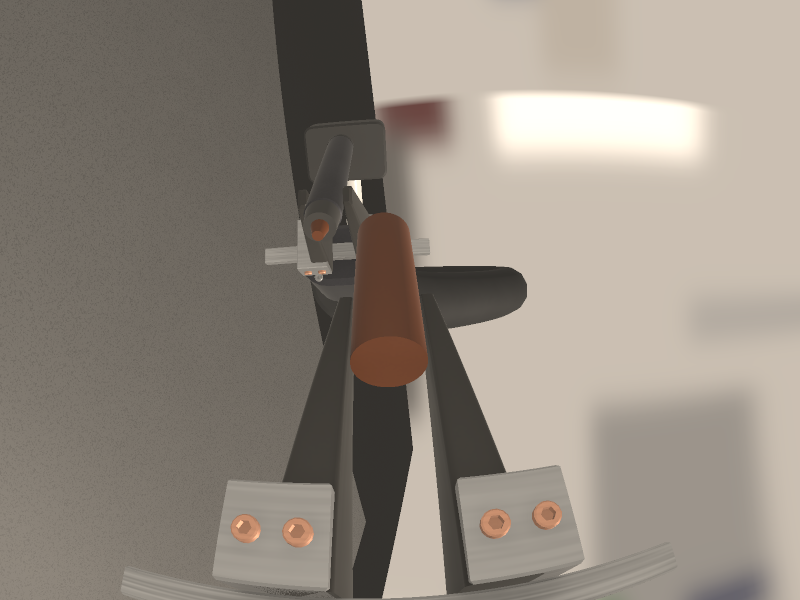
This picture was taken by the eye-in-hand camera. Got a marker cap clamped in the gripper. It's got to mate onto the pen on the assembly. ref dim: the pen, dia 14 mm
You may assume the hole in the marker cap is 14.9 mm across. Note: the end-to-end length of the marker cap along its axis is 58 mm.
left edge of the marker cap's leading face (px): (357, 232)
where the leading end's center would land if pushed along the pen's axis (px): (383, 231)

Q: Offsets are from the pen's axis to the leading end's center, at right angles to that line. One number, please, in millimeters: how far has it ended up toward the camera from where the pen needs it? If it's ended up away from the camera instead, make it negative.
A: +4 mm

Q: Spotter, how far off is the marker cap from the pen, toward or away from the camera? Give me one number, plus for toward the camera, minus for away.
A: +4 mm

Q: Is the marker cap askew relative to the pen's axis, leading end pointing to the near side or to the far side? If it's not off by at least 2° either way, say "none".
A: none
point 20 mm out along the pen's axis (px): (310, 268)

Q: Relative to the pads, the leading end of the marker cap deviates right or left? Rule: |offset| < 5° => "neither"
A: neither
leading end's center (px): (383, 235)
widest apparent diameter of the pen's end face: 12 px
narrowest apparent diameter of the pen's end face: 10 px
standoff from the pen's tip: 3 mm
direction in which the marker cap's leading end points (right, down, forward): [-0.04, -0.65, 0.76]
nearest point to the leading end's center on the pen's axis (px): (316, 239)
